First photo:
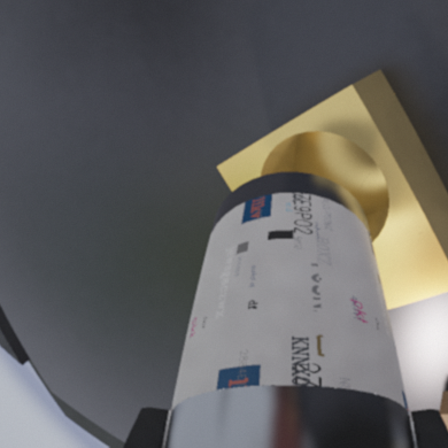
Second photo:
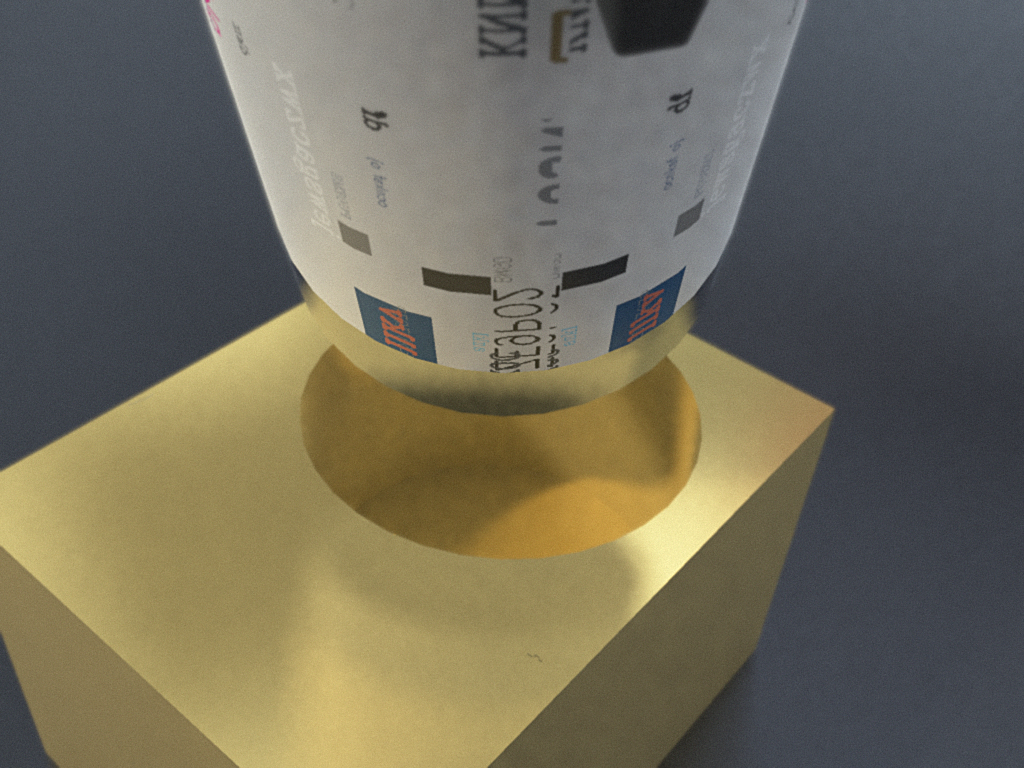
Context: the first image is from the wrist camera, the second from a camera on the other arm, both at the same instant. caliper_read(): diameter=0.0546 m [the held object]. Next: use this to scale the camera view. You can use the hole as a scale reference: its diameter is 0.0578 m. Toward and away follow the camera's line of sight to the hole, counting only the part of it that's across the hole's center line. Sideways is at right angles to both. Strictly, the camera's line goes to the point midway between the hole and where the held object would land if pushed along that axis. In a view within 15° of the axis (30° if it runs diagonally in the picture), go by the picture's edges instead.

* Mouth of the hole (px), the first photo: (321, 198)
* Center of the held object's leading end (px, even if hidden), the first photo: (290, 234)
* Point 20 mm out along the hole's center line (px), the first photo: (303, 219)
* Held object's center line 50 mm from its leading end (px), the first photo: (290, 355)
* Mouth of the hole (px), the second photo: (502, 406)
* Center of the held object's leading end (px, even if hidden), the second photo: (506, 227)
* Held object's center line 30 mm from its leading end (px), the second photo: (505, 66)
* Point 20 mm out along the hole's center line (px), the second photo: (510, 293)
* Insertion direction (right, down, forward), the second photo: [-0.06, 0.76, 0.64]
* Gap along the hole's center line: 0.0299 m
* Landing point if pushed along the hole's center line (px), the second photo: (493, 402)
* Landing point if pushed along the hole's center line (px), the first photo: (318, 199)
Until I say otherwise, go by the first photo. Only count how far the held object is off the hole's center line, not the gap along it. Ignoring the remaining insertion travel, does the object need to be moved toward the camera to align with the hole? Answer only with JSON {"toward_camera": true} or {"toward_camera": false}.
{"toward_camera": true}
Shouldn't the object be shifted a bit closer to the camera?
Yes
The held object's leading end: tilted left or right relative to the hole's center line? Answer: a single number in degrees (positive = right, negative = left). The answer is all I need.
-24
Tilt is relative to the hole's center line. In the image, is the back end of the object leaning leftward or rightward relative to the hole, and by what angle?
Rightward, 24°
